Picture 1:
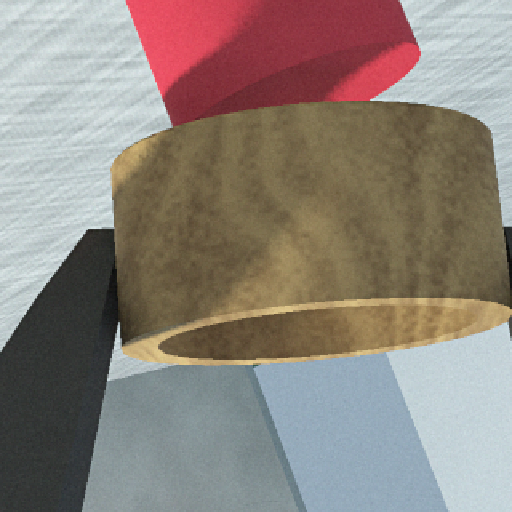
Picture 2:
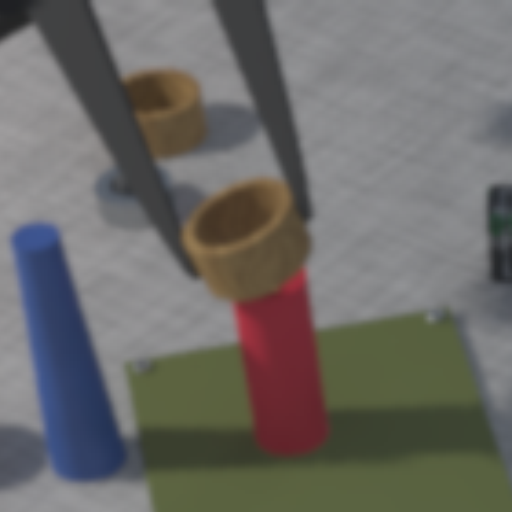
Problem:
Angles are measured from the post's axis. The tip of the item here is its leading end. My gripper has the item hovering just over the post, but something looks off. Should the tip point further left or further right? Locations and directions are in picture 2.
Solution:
Further left.
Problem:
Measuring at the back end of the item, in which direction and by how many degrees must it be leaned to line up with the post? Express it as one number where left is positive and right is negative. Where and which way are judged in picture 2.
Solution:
-16°
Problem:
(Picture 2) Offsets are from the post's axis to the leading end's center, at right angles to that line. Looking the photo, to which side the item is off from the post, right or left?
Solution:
Left
